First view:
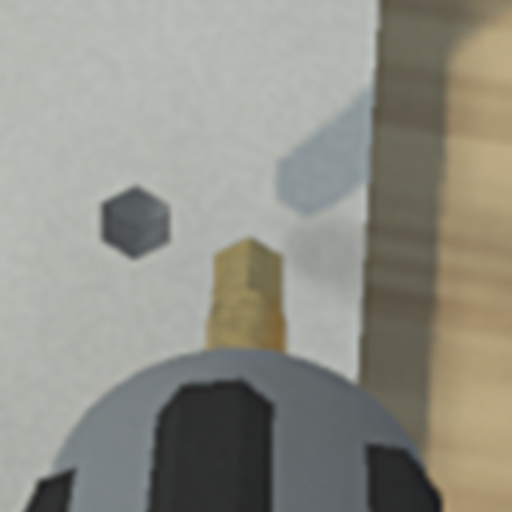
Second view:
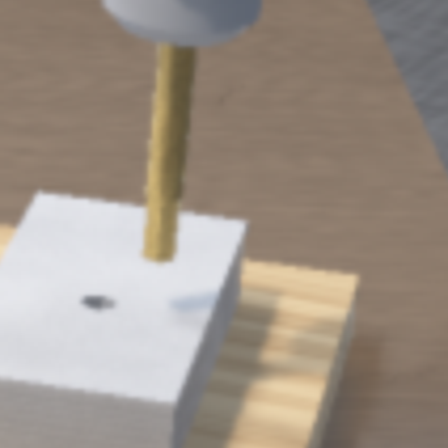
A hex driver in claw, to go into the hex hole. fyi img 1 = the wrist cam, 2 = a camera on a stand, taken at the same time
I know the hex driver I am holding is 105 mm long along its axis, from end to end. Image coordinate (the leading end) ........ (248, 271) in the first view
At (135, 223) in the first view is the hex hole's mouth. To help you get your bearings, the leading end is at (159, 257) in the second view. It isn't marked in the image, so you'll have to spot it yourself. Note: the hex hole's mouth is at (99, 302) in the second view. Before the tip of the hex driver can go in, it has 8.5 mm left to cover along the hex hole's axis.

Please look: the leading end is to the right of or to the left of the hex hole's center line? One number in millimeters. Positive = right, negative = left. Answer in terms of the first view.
8
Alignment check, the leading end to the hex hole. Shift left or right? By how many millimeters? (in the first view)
Left, 8 mm
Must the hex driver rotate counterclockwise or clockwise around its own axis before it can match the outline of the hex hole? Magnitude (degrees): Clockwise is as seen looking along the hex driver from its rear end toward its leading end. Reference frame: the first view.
Clockwise, 1°
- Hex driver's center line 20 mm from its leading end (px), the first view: (244, 392)
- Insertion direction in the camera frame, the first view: [0.04, -0.23, 0.97]
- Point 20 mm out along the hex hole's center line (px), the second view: (110, 178)
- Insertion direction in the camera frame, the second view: [-0.08, 0.93, 0.35]
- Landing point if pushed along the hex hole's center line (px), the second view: (154, 310)
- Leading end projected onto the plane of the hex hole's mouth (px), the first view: (250, 226)
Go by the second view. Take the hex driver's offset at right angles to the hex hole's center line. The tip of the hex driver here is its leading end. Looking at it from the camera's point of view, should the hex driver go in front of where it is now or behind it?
behind
